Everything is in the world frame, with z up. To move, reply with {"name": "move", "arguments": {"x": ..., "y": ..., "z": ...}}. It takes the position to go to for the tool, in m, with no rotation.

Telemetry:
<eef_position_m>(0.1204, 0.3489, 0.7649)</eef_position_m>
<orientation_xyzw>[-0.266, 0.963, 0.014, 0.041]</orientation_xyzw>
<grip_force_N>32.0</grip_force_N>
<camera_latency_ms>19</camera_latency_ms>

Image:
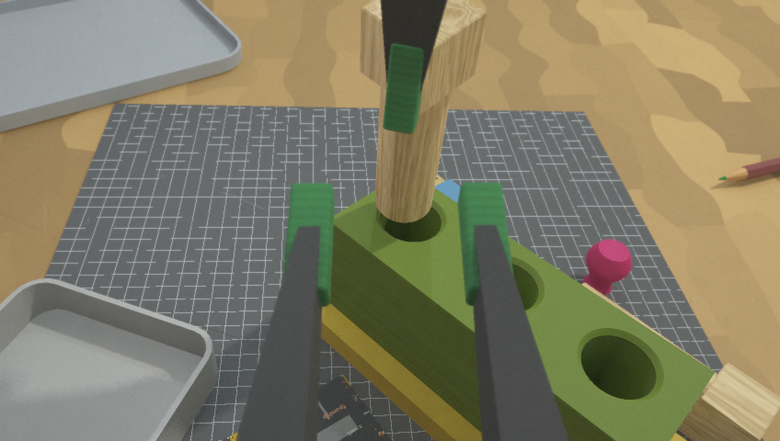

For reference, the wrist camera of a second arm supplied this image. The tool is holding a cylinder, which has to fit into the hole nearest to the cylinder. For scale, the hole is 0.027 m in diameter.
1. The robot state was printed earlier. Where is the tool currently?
(0.1204, 0.3489, 0.7649)
